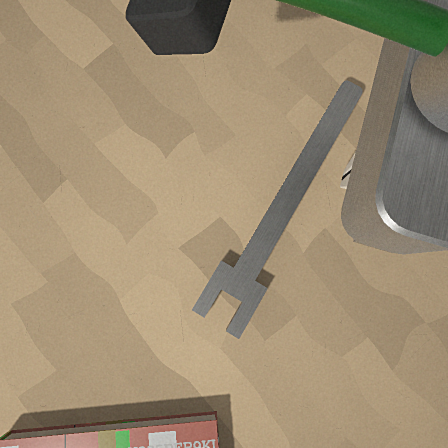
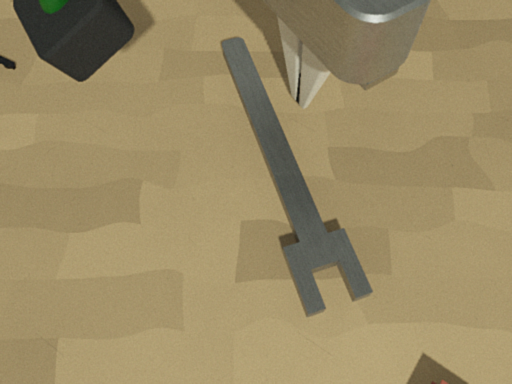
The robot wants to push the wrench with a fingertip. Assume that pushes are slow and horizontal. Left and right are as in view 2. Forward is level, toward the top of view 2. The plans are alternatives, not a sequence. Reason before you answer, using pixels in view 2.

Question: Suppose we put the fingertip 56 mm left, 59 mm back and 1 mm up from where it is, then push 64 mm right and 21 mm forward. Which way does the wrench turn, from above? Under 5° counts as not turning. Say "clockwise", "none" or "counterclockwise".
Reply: Center of mass: (281, 165)
Path: (224, 167) to (312, 142)
Looking along the push, its line passes 11 mm left of the center of mass.
Pushing on the left turns it clockwise.
Answer: clockwise

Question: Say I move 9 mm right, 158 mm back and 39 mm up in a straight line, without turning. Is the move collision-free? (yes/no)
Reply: Path of the gripper's tip: (299, 101) to (336, 292)
Height above the table: 6 mm to 45 mm
Nothing is in the way.
Answer: yes

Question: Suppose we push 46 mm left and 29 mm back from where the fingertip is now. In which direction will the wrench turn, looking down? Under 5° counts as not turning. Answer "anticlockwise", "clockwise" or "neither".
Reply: Center of mass: (281, 165)
Path: (299, 101) to (239, 133)
Looking along the push, its line passes 40 mm right of the center of mass.
Pushing on the right turns it counterclockwise.
Answer: anticlockwise
